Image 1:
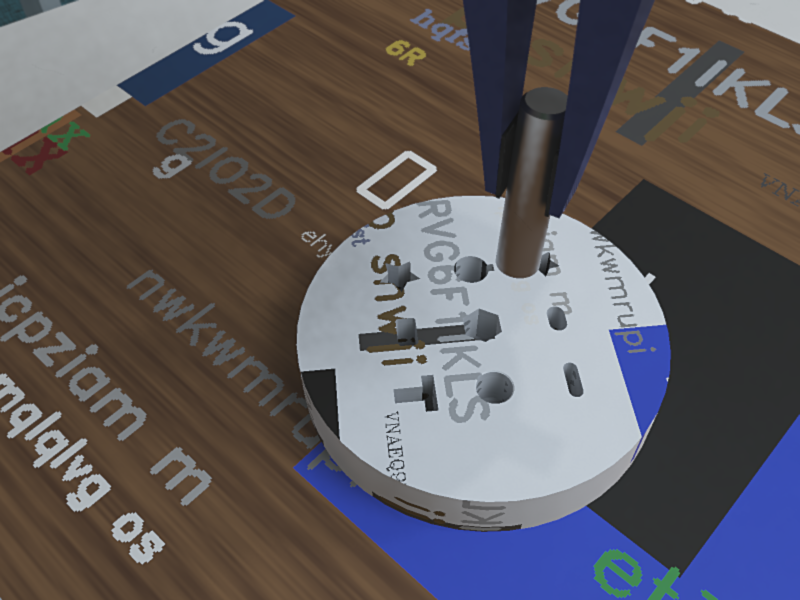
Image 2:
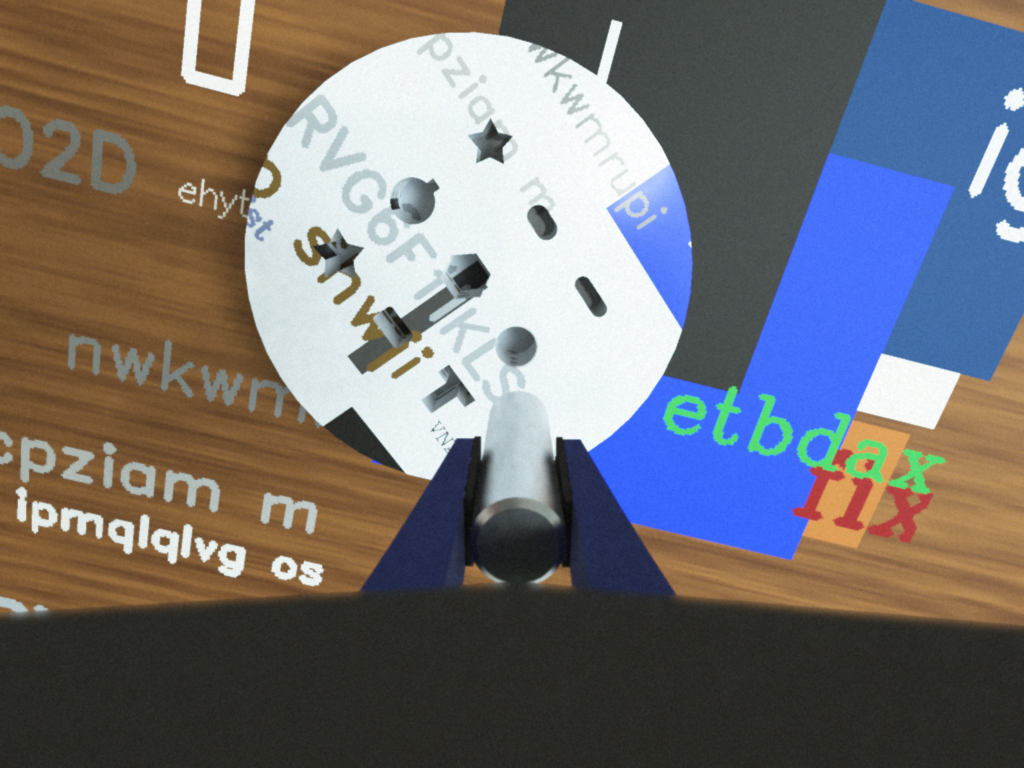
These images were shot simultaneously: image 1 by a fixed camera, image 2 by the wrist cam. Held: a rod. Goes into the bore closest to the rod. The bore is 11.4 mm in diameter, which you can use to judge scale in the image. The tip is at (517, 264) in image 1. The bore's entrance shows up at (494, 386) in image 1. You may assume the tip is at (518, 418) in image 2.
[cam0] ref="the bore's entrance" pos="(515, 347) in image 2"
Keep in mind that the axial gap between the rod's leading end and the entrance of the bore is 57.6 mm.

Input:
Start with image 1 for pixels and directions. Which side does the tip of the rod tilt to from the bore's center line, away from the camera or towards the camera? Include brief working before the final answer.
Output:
If it were straight, the rod would be seen about 40° from end-on
It's seen about 44° from end-on
Its tail end leans 44 - 40 = 4° away from the camera, so its tip points towards the camera
Answer: Towards

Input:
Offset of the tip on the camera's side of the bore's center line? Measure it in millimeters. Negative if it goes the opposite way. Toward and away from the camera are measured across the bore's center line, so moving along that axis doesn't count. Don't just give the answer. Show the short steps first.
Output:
Image 1: tip at (517, 264), bore at (494, 386)
Image 2: tip at (518, 418), bore at (515, 347)
Let g be the gap along the axis, d the offset away from image 1's camera, and s the offset to the right in image 1
s ≈ 1.1 mm
In image 1 it looks 31.0 mm out along the axis: 0.53 g + 0.85 d = 31.0
In image 2 it looks 13.2 mm out along the axis: 0.24 g - 0.92 d - 0.32 s = 13.2
Solving: g = 57.9 mm, d = 0.4 mm
Answer: -0.4

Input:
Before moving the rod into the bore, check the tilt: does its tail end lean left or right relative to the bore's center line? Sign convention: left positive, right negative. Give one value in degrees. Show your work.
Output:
Tip at (517, 264)
30 mm back along its center line: (534, 172)
If it were straight, that would be at (530, 178)
The difference has a component of 2.9 px right
At about 4.52 px/mm, that's 2.9 / 4.52 = 0.6 mm
Its tail end leans asin(0.6 / 30) = 1° that way, so its tip points left
Answer: -1

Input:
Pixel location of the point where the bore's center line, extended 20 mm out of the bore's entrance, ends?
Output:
(499, 350)

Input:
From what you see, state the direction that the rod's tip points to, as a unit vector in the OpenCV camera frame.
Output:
[-0.02, 0.65, 0.76]

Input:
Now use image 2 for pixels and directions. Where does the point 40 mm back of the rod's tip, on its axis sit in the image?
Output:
(518, 509)

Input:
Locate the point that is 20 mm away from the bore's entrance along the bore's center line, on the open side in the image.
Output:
(515, 367)

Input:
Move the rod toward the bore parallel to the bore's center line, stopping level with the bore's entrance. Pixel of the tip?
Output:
(519, 344)

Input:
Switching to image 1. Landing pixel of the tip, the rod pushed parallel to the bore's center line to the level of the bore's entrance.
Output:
(498, 386)

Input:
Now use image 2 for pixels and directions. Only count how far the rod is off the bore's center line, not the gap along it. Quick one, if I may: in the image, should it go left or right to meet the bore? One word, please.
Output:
left
